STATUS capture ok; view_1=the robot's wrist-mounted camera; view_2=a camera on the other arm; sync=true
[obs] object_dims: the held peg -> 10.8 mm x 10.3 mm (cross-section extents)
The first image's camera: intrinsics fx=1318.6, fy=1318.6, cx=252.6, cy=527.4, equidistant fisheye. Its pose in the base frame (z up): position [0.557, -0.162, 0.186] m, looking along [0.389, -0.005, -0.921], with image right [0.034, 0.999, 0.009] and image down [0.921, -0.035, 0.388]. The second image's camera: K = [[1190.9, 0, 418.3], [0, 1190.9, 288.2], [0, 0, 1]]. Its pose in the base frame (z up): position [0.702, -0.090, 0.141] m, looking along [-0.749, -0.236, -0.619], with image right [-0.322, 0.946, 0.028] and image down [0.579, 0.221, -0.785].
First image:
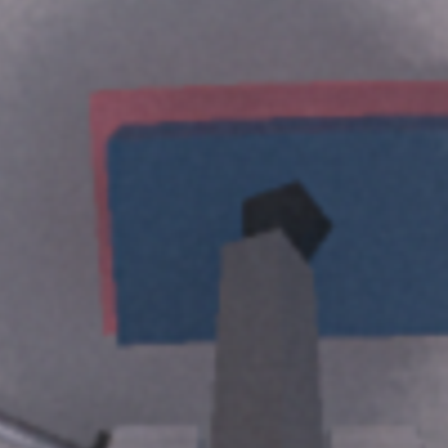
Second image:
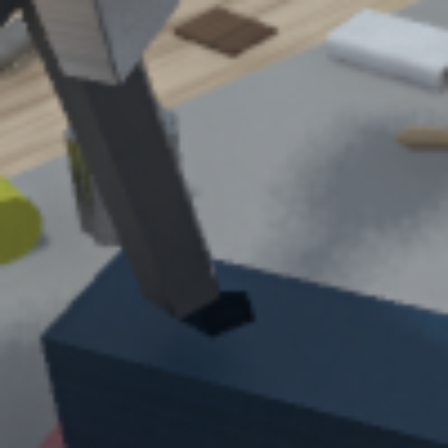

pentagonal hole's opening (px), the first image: (284, 227)
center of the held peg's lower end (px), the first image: (263, 271)
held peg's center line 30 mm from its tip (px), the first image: (262, 414)
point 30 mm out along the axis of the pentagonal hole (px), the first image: (293, 280)
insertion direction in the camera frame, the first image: [-0.01, -0.39, 0.92]
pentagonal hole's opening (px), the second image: (217, 311)
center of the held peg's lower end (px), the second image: (184, 287)
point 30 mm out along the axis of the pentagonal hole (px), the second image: (200, 131)
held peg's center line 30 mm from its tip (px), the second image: (125, 133)
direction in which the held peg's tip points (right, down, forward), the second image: [0.08, 0.61, 0.79]
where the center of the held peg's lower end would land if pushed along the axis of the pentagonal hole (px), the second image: (188, 323)
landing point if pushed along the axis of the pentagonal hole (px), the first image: (262, 260)

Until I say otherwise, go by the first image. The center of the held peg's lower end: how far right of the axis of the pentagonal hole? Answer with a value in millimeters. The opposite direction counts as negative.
-2.5

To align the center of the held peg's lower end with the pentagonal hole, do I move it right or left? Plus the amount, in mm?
right, 2.5 mm

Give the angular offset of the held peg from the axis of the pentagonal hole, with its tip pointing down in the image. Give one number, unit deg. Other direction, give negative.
-15

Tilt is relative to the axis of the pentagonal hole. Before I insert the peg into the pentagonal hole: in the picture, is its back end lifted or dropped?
Dropped

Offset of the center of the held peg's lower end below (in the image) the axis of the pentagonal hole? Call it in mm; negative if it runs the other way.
4.0

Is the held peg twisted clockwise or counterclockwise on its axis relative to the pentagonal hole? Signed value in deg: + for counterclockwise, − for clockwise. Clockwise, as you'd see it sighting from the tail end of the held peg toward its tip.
-2

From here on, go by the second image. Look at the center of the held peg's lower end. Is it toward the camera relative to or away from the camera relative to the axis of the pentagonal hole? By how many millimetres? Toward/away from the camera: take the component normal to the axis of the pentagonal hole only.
toward, 2.0 mm

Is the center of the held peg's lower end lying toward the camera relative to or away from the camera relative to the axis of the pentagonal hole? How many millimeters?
toward, 2.0 mm
